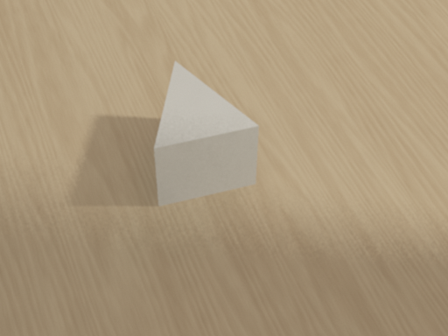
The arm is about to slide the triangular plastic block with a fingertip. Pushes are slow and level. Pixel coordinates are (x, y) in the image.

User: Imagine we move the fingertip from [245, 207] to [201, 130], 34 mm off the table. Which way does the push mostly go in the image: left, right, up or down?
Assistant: up

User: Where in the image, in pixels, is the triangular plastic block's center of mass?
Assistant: [196, 140]

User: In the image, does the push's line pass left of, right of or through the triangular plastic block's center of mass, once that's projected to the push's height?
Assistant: Through it

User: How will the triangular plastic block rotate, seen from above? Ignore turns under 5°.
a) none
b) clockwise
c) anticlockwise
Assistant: a
